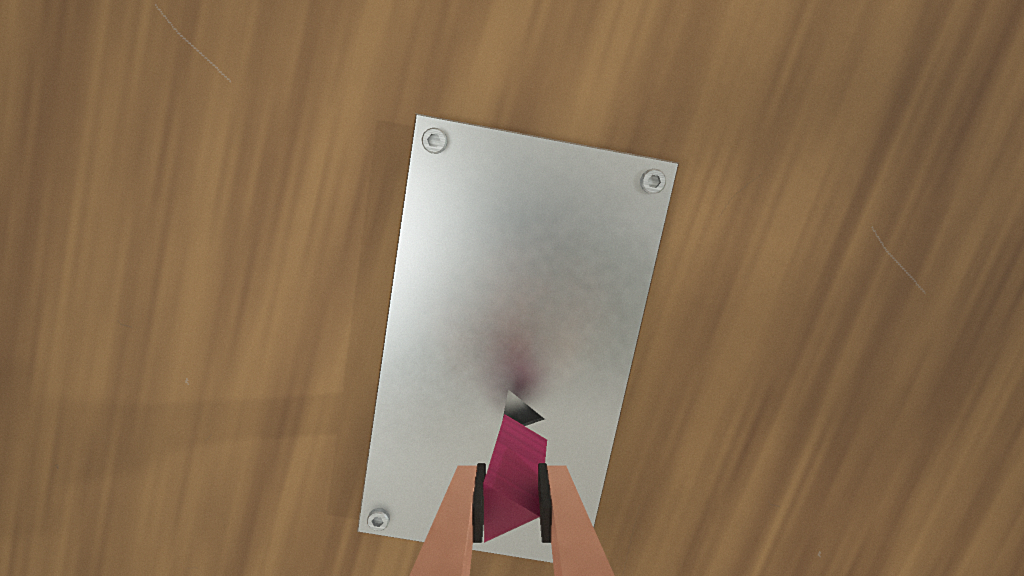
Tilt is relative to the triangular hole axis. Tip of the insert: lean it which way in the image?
Left

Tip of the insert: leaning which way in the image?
Right

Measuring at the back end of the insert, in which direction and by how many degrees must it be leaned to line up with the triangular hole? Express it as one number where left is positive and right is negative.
-6°

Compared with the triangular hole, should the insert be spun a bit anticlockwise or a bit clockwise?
clockwise
